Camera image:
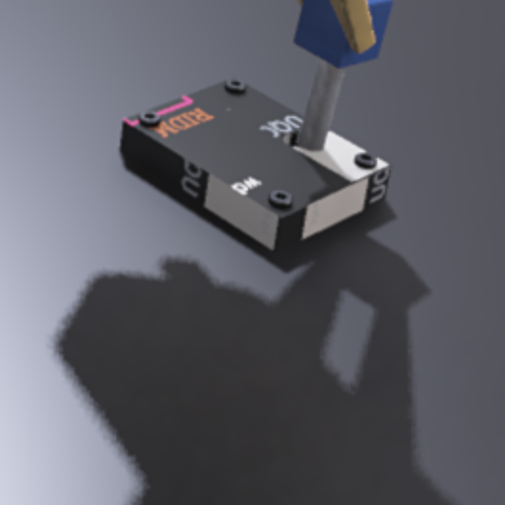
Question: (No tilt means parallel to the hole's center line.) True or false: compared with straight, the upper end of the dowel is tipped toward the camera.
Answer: False
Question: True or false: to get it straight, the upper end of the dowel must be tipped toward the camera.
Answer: True
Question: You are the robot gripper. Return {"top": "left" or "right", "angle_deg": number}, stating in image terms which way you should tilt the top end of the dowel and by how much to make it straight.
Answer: {"top": "left", "angle_deg": 5}
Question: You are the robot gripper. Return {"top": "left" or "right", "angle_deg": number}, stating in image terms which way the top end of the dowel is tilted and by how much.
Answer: {"top": "right", "angle_deg": 5}
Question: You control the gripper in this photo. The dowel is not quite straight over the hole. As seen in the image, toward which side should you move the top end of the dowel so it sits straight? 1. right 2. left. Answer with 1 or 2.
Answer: 2
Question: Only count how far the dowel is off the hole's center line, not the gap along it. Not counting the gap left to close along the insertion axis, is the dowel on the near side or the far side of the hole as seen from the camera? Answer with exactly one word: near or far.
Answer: near
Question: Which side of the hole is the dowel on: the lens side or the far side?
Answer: the lens side
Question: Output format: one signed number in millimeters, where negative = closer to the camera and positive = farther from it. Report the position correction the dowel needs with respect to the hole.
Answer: 2.7
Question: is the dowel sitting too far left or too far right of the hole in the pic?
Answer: too far right
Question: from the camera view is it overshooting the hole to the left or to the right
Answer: to the right
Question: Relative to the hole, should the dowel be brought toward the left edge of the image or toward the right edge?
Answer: It should be brought toward the left edge.
